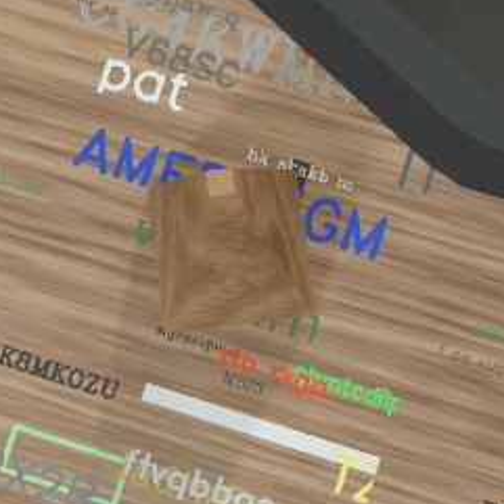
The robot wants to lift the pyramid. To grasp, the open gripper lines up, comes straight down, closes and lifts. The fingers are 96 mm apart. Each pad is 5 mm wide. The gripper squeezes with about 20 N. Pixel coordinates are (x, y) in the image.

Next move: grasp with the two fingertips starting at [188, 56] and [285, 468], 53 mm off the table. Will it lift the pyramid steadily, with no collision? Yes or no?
Yes
